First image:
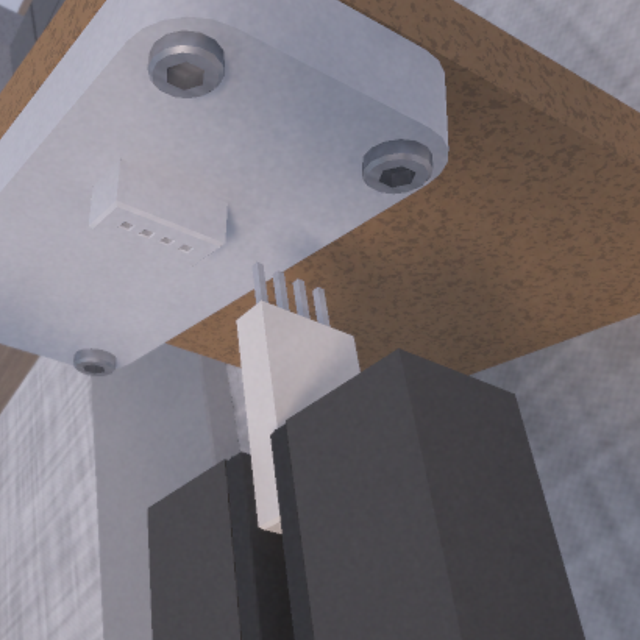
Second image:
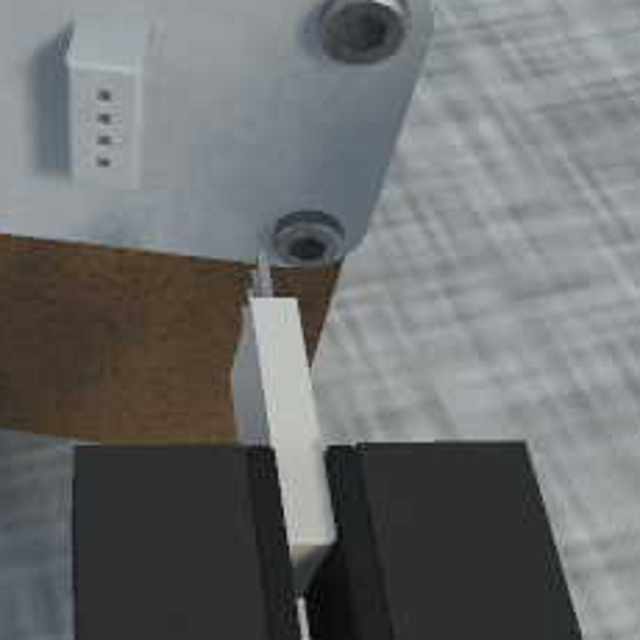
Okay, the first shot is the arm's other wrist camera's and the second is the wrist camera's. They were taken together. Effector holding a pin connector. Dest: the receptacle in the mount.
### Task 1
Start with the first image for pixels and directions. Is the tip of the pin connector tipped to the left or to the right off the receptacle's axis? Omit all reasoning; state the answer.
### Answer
Left
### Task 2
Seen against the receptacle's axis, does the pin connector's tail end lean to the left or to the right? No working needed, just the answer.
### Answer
Right
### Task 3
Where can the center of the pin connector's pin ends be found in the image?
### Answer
(288, 277)
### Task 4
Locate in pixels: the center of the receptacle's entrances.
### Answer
(156, 237)
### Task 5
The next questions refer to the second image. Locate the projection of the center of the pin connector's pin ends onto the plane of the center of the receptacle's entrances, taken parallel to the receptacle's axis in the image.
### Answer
(261, 205)
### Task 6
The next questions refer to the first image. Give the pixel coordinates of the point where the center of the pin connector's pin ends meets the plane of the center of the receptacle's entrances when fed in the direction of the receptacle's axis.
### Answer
(290, 200)
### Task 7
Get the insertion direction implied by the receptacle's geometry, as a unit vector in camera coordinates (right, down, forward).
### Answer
[0.10, -0.92, 0.38]
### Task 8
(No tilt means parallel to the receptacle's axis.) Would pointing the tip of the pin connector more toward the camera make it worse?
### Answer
No
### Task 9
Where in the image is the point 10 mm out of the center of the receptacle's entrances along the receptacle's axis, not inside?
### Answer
(149, 319)
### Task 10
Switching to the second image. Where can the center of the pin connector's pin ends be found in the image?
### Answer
(253, 281)
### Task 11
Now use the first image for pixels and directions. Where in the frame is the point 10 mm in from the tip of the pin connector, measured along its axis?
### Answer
(301, 365)
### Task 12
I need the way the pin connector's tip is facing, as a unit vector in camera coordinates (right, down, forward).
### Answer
[-0.01, -0.85, 0.53]
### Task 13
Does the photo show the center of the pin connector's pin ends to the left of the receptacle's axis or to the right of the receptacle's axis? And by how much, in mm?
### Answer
Right, 13.6 mm
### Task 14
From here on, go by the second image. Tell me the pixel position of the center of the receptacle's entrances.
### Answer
(102, 131)
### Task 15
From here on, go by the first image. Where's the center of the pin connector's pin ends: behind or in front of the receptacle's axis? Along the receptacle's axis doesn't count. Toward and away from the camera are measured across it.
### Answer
In front
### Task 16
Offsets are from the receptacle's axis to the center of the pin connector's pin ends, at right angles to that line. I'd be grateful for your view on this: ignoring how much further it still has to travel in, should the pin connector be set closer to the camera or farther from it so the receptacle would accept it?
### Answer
farther
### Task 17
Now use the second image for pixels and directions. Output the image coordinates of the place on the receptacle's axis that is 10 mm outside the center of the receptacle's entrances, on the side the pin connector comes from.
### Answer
(82, 218)
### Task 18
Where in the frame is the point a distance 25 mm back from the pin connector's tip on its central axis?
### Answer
(292, 555)
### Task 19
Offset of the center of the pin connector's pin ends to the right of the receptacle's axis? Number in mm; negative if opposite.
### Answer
14.7
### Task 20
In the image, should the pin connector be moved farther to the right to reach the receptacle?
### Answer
No
